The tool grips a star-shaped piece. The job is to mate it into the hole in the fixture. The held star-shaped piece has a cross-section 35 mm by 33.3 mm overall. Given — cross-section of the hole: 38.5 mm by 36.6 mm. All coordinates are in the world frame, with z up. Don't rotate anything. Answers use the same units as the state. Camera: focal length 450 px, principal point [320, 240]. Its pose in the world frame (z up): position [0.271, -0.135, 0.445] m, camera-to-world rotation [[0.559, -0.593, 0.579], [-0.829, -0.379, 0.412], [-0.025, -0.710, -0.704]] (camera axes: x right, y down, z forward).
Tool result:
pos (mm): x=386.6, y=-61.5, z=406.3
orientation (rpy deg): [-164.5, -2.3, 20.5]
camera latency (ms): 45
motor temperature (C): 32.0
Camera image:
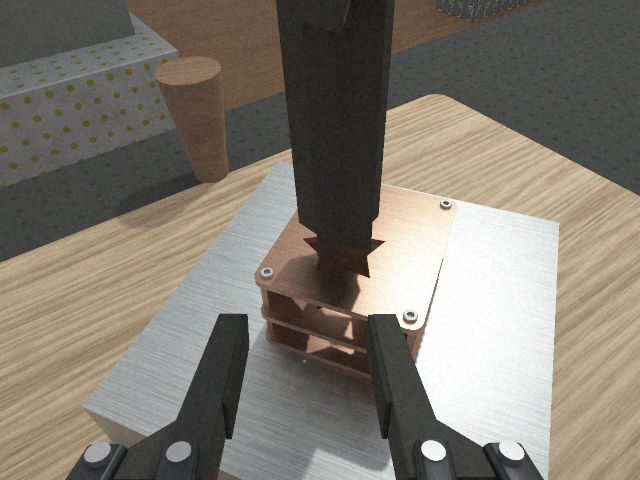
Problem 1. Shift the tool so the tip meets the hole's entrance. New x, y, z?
x=387.5, y=-62.6, z=394.3
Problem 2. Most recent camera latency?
45 ms
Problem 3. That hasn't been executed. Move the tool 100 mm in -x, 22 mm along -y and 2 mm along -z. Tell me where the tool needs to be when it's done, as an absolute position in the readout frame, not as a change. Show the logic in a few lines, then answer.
Now at x=386.6, y=-61.5, z=406.3
Move by x=-100.0, y=-22.0, z=-2.0
x: 386.6 - 100.0 = 286.6
y: -61.5 - 22.0 = -83.5
z: 406.3 - 2.0 = 404.3
Answer: x=286.6, y=-83.5, z=404.3
